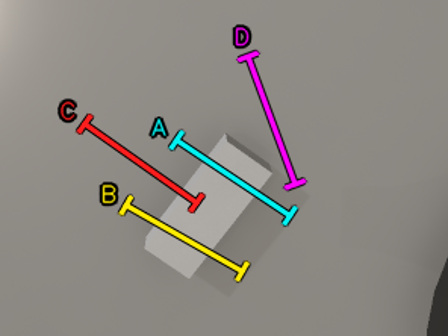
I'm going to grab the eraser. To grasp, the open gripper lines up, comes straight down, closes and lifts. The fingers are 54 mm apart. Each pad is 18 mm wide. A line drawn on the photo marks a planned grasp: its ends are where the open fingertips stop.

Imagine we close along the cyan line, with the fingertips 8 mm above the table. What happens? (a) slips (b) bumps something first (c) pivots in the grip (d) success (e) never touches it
d
